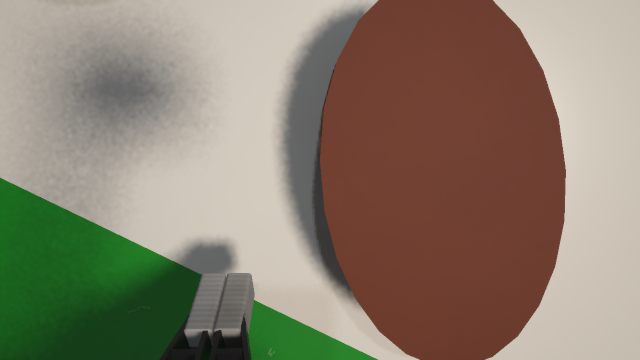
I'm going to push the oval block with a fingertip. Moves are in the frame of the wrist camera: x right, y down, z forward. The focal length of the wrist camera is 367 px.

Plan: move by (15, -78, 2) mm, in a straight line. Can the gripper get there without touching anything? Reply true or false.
true

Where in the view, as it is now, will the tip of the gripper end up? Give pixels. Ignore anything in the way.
(269, 78)
